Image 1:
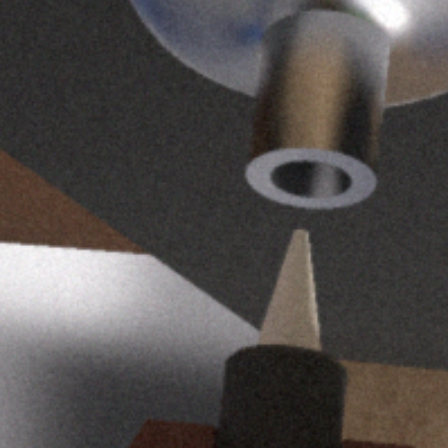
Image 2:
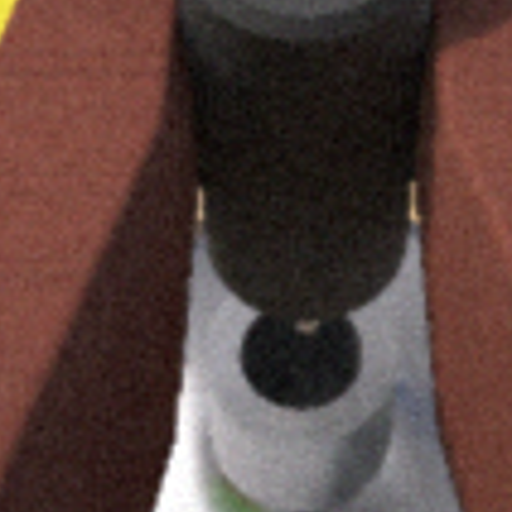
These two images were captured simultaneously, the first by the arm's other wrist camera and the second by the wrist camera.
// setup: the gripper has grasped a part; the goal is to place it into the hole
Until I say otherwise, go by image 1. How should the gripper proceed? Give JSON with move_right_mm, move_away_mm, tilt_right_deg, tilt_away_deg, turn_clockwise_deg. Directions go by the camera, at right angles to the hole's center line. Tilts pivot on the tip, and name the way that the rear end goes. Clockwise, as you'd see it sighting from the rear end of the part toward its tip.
{"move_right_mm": 0.5, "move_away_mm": 0.2, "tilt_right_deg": 0, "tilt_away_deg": 0, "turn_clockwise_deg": 0}

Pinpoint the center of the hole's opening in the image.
(310, 180)

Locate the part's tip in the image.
(300, 232)

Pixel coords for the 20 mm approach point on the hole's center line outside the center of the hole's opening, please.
(293, 340)

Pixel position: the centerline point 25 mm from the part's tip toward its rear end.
(279, 436)

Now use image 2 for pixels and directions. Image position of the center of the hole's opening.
(301, 353)

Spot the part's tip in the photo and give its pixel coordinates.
(307, 322)

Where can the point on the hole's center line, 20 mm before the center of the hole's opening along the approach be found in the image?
(300, 248)

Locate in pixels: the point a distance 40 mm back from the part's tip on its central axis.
(306, 68)

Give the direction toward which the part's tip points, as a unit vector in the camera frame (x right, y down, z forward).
[-0.10, 0.47, 0.87]

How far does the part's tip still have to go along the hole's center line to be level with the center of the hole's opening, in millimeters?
7 mm

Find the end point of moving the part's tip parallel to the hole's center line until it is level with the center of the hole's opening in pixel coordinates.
(307, 355)

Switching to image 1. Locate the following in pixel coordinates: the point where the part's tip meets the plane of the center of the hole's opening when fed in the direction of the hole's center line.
(306, 178)

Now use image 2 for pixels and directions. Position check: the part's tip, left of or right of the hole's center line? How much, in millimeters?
Right, 1 mm
